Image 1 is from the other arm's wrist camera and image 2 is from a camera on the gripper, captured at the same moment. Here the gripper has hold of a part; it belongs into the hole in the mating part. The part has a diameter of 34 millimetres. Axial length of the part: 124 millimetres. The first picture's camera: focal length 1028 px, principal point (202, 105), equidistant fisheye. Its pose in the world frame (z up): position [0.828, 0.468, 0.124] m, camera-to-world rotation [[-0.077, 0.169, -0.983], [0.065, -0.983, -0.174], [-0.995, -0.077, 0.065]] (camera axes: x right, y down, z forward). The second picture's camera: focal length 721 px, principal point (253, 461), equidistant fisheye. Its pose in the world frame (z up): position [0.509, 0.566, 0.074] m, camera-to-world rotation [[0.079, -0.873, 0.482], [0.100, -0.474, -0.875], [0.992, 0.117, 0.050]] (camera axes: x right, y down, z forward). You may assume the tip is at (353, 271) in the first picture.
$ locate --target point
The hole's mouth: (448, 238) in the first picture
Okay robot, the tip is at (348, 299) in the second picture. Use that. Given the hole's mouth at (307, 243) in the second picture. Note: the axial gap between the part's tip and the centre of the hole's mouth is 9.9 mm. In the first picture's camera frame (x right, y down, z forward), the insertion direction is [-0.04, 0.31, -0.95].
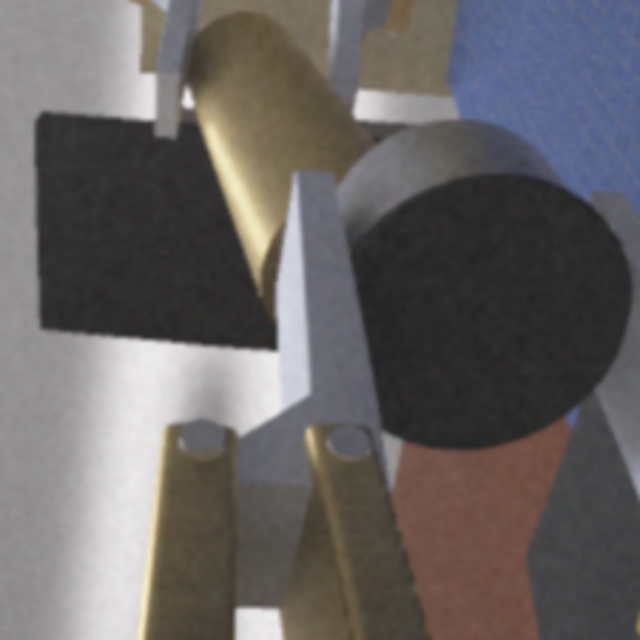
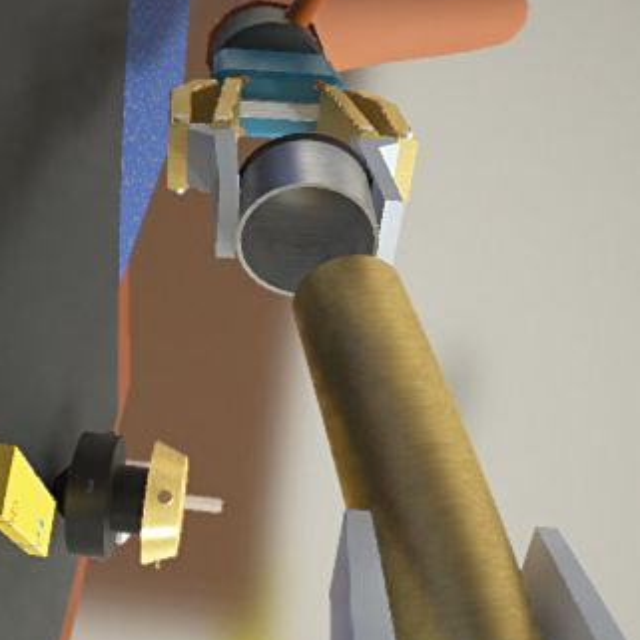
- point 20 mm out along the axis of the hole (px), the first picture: (428, 192)
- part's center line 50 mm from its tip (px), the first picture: (295, 164)
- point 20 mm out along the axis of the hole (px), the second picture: (310, 285)
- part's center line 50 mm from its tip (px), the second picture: (393, 428)
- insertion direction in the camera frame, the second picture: [0.01, -0.80, 0.60]
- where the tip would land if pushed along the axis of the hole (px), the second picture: (345, 279)
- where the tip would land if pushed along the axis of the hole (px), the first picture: (359, 298)
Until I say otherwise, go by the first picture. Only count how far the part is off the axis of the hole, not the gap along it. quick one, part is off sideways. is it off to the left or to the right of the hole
to the left
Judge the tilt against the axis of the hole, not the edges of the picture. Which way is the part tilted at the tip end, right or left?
Right
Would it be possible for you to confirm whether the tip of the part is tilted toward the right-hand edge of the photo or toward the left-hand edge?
It is tilted toward the right-hand edge.
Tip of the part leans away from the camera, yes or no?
Yes
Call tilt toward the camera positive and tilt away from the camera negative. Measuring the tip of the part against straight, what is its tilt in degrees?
-4°
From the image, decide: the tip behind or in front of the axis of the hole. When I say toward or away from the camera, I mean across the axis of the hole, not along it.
behind
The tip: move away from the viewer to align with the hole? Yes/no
no
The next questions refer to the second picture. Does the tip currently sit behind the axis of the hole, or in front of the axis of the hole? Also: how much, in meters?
behind, 0.0150 m
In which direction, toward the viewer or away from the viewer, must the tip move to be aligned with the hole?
toward
